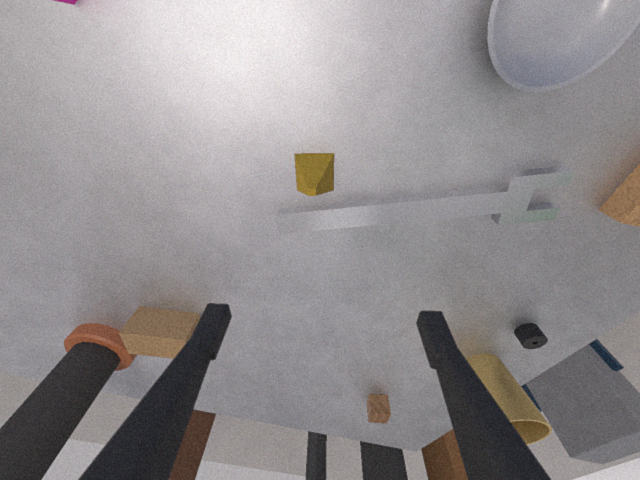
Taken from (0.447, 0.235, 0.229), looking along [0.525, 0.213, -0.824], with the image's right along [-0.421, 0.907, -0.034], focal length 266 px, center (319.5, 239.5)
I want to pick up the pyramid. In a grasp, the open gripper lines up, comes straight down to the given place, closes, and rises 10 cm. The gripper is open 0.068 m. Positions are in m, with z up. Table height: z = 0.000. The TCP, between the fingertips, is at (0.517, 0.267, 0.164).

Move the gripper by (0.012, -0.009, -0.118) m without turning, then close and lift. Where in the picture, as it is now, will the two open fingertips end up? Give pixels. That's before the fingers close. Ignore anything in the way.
(263, 192) and (354, 194)

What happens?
The fingers miss it, and close on air.

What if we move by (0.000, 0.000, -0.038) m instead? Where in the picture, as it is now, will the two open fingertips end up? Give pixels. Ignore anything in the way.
(255, 248) and (396, 252)

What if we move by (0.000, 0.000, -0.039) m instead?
(256, 247) and (396, 251)

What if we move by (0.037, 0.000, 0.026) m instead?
(183, 428) and (373, 436)

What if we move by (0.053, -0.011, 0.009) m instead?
(169, 390) and (325, 397)

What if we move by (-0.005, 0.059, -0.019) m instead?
(371, 311) and (520, 316)

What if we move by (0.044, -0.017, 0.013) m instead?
(151, 389) and (321, 396)

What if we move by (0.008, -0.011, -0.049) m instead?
(235, 240) and (364, 244)
